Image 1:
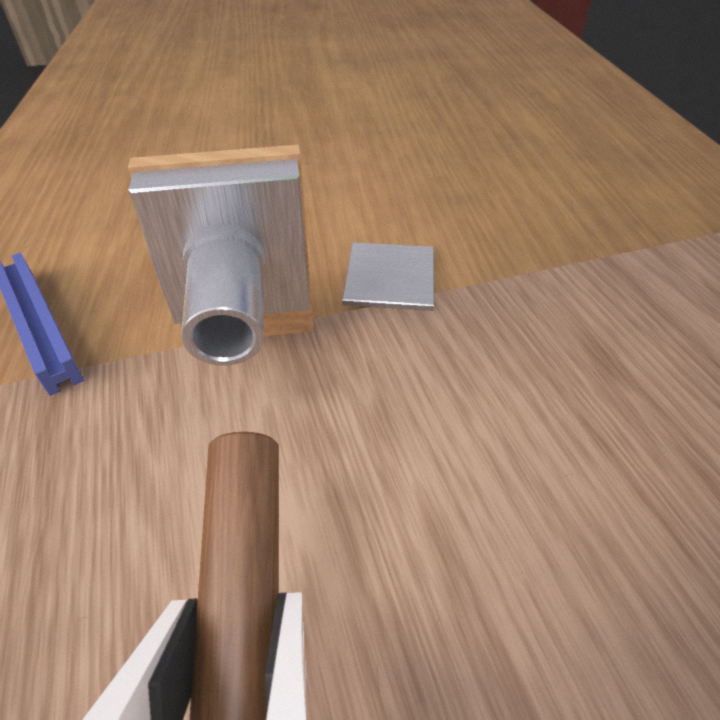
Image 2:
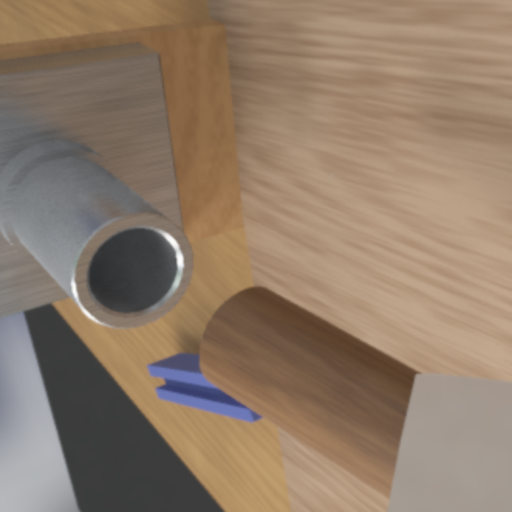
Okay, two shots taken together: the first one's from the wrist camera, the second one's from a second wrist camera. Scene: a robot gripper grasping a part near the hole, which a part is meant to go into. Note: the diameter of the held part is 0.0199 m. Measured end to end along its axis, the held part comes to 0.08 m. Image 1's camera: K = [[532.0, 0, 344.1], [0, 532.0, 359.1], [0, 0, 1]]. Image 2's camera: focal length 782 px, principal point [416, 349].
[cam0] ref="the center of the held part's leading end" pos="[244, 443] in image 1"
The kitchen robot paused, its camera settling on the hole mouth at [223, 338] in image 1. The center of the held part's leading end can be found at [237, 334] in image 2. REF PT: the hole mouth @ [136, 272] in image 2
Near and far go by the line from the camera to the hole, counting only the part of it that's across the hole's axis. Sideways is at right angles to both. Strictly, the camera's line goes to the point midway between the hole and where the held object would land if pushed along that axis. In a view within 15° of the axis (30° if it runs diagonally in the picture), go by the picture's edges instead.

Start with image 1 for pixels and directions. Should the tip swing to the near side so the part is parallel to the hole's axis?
No
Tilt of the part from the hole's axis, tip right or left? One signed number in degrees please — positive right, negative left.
2
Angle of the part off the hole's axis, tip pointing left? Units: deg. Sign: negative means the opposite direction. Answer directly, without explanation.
-2
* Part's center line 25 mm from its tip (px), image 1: [241, 532]
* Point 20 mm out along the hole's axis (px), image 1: [222, 383]
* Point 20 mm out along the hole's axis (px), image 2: [178, 311]
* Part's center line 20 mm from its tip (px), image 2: [319, 383]
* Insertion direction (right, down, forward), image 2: [-0.65, -0.45, 0.61]
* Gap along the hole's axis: 42.7 mm
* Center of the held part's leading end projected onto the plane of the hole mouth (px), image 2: [136, 245]
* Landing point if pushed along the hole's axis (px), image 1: [242, 339]
